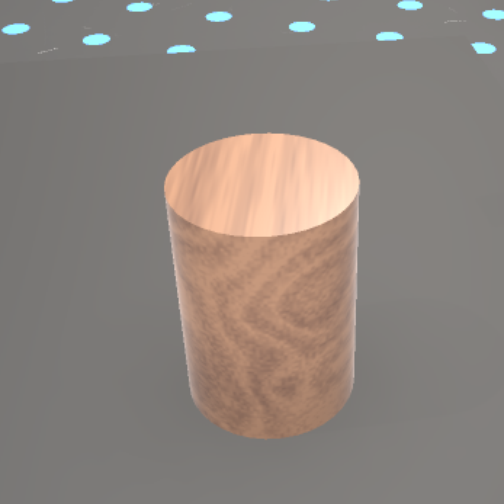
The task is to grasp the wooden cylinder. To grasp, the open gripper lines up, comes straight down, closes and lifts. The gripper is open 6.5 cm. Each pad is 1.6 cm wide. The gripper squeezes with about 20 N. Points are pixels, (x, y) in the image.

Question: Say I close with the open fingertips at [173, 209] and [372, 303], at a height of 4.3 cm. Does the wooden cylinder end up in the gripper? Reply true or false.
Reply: true
